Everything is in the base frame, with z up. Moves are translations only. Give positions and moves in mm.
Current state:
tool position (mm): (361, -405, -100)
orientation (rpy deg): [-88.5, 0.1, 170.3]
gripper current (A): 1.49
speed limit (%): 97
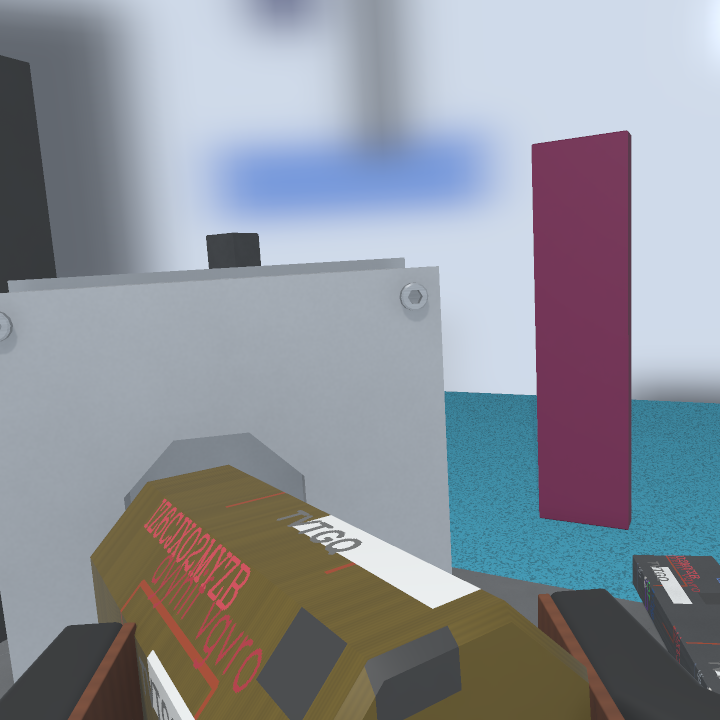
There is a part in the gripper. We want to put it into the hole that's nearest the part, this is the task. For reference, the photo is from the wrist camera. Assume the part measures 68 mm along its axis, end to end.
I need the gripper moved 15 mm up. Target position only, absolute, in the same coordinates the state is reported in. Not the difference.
(361, -405, -85)

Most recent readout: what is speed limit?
97%
